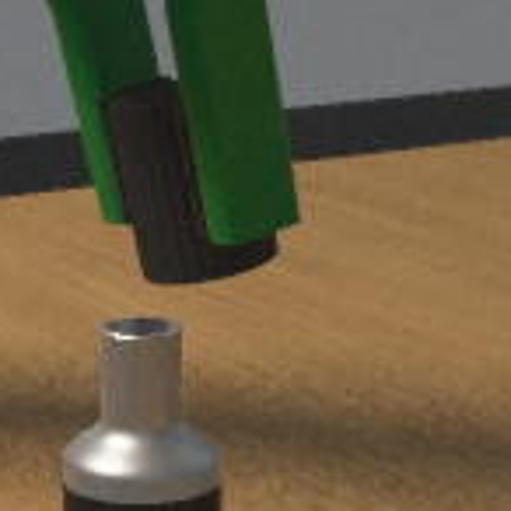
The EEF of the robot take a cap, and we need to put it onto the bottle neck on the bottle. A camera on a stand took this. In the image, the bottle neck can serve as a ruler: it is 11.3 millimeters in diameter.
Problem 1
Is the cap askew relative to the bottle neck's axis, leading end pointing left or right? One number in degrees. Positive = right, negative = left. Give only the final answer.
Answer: 11
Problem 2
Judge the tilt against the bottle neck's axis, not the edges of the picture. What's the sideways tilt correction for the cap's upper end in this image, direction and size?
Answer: Right, 11°
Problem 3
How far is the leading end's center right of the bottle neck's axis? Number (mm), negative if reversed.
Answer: 9.5
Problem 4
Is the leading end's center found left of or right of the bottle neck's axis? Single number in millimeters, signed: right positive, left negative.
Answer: 9.5
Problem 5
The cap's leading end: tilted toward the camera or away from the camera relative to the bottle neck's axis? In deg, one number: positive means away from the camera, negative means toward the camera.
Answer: 0
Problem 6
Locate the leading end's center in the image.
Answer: (211, 264)
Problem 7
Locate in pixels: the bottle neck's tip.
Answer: (141, 326)
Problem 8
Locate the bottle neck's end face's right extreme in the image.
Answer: (182, 326)
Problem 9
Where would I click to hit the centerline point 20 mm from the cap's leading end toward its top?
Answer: (181, 117)
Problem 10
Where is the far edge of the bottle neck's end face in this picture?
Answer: (141, 315)
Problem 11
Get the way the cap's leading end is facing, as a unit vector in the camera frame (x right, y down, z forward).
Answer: [0.19, 0.92, 0.34]
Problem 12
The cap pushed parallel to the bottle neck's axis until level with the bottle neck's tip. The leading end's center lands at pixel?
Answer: (210, 336)
